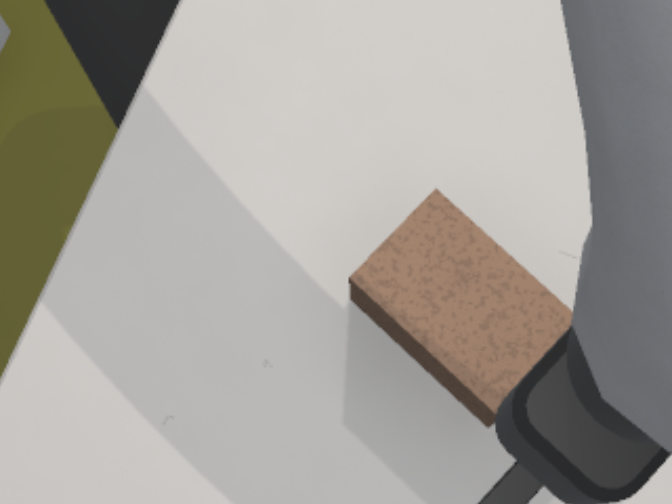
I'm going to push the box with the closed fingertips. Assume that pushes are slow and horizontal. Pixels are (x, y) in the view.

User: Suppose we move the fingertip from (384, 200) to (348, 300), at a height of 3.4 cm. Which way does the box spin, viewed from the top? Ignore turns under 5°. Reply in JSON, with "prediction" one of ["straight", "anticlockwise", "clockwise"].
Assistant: {"prediction": "anticlockwise"}
